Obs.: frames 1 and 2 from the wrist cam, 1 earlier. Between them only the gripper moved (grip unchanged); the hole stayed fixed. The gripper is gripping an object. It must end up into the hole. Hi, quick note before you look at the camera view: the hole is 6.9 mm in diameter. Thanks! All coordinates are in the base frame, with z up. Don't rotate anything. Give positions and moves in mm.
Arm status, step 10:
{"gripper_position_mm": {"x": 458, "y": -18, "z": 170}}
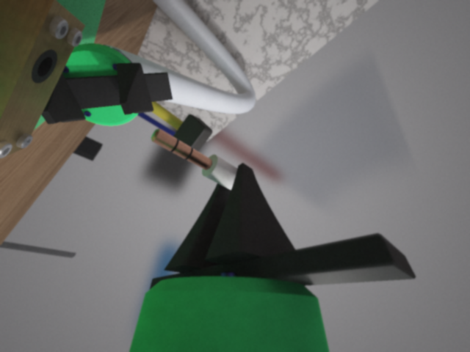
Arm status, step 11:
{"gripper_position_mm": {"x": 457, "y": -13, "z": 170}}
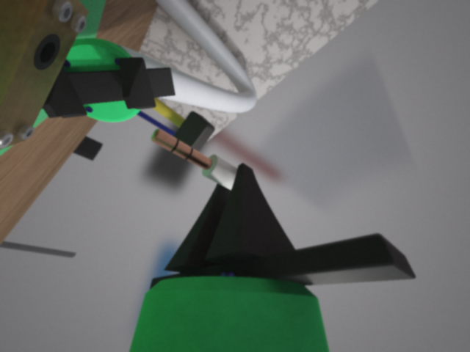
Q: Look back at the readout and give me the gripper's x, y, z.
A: {"x": 457, "y": -13, "z": 170}
